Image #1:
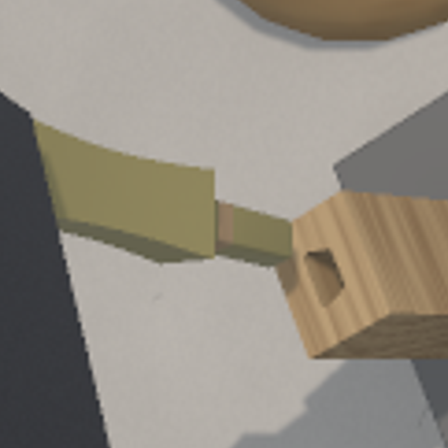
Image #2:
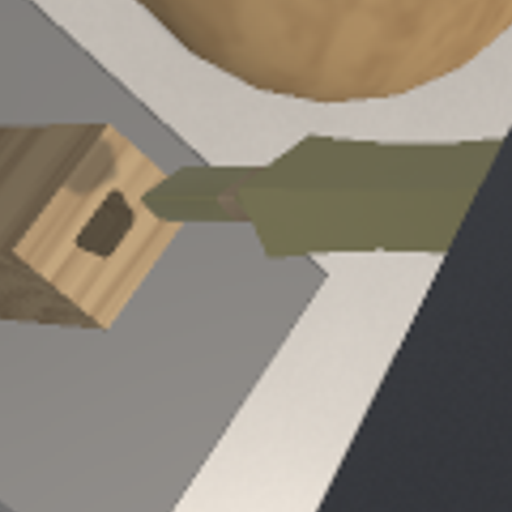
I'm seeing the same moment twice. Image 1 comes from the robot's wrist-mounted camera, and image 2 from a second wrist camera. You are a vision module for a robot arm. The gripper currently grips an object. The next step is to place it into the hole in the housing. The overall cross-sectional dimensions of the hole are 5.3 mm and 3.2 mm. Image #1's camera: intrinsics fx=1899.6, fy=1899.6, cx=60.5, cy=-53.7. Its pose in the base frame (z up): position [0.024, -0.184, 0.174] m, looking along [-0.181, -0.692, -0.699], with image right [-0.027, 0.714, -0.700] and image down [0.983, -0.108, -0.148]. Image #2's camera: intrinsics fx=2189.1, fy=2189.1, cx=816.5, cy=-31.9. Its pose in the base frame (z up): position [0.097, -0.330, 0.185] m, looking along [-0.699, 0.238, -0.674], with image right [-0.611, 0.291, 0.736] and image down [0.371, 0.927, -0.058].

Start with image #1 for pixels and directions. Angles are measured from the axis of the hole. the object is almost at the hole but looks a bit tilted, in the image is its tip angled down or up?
its tip is angled down.
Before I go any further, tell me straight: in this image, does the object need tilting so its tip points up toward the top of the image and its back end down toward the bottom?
Yes
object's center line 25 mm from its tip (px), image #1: [98, 193]
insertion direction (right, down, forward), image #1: [0.70, 0.15, 0.70]
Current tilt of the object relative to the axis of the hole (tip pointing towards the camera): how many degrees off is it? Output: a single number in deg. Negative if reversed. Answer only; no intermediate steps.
-2
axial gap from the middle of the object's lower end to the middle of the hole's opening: 4.9 mm
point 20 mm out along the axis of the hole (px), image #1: [179, 268]
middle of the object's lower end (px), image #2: [167, 195]
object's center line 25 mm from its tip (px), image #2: [403, 196]
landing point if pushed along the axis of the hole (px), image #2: [133, 194]
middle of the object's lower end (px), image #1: [280, 241]
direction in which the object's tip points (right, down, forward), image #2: [-0.81, 0.06, 0.58]
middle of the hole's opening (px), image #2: [108, 226]
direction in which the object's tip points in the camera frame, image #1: [0.66, 0.26, 0.70]
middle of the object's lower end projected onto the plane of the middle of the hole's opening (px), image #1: [313, 243]
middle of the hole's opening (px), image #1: [325, 275]
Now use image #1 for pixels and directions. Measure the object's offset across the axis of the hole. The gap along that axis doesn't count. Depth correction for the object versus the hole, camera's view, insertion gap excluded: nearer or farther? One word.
nearer
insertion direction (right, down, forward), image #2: [-0.74, 0.06, 0.67]
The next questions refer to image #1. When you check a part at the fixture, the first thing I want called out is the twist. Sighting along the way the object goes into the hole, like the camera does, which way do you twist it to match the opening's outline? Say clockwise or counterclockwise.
counterclockwise
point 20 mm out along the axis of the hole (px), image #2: [258, 232]
